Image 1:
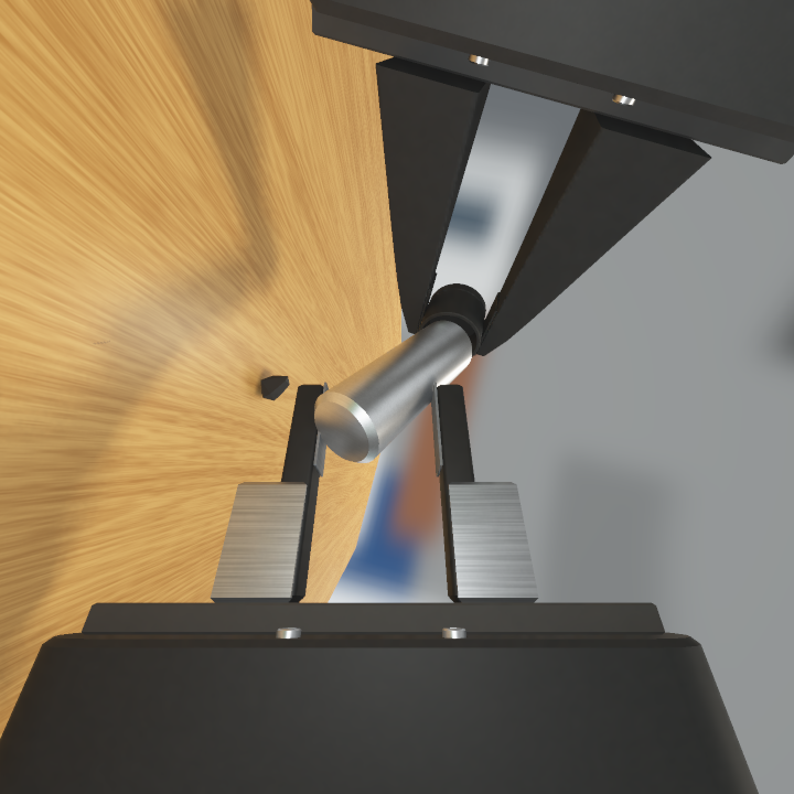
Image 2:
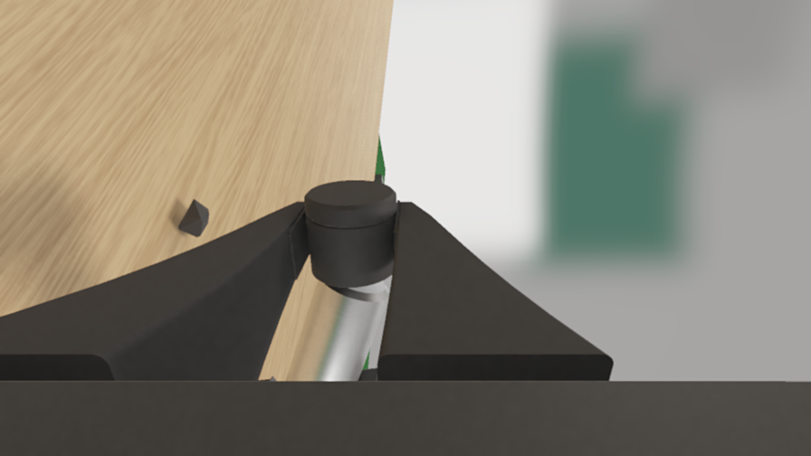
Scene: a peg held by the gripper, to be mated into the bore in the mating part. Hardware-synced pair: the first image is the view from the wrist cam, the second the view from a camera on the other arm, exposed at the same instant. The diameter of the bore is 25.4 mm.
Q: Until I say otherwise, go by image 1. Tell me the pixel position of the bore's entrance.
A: [448, 340]

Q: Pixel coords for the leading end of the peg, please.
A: [447, 346]

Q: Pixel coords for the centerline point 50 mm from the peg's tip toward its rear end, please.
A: [382, 398]

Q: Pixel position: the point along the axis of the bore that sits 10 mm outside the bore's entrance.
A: [444, 354]

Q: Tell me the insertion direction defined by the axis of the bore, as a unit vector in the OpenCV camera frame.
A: [0.28, -0.71, 0.64]

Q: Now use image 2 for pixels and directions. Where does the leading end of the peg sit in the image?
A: [357, 278]

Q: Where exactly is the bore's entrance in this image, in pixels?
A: [354, 266]

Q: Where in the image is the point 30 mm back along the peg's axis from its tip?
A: [330, 354]

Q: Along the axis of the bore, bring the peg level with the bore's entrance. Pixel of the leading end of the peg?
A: [356, 266]

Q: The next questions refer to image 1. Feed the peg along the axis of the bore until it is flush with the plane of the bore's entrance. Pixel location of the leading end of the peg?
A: [449, 340]

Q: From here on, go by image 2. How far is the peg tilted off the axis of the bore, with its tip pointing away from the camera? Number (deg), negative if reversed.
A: 6.2

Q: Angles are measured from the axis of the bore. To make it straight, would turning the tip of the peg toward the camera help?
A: Yes

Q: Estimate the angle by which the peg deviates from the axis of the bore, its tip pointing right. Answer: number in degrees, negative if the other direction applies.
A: 20.5

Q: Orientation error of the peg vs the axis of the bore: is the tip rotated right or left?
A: right
